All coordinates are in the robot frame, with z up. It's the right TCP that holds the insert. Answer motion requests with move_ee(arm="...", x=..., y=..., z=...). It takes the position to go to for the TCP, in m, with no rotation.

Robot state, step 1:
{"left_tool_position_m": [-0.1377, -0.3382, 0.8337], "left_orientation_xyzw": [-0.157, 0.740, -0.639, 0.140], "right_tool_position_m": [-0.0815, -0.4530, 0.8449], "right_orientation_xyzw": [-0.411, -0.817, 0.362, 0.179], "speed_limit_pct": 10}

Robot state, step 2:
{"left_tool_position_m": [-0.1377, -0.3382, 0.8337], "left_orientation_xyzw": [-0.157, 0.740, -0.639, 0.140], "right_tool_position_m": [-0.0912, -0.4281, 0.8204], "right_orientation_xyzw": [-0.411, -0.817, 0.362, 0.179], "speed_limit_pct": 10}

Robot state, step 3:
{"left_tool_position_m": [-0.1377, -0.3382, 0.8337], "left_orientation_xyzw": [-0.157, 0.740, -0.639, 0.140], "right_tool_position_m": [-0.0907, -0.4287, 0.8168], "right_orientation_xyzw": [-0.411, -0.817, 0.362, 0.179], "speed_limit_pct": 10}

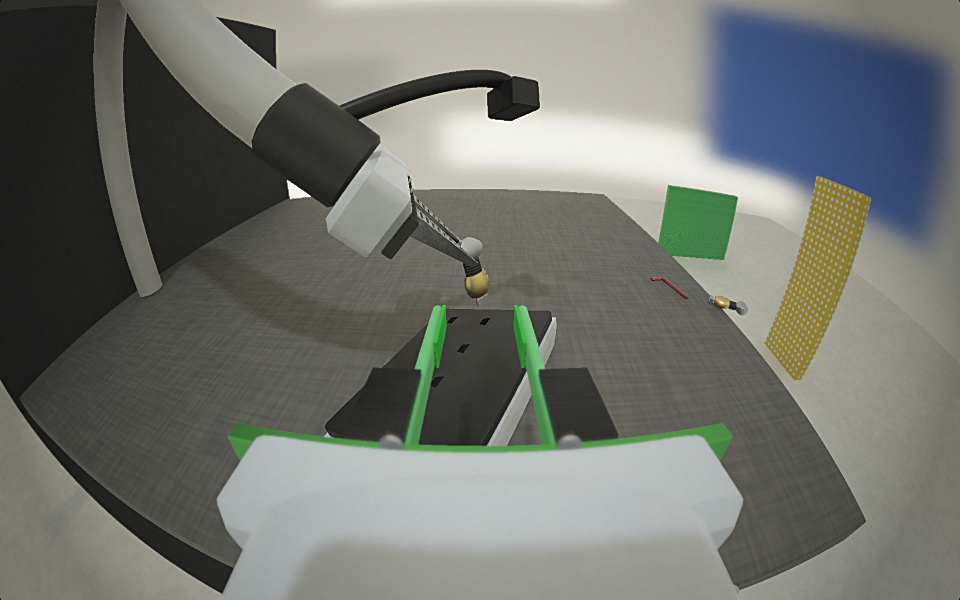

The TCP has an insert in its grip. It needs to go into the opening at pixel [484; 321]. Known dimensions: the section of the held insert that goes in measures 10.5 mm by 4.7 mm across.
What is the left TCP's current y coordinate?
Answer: -0.3382
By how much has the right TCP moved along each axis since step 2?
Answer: [0.0005, -0.0006, -0.0036]
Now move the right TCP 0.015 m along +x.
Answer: move_ee(arm="right", x=-0.0757, y=-0.4287, z=0.8168)
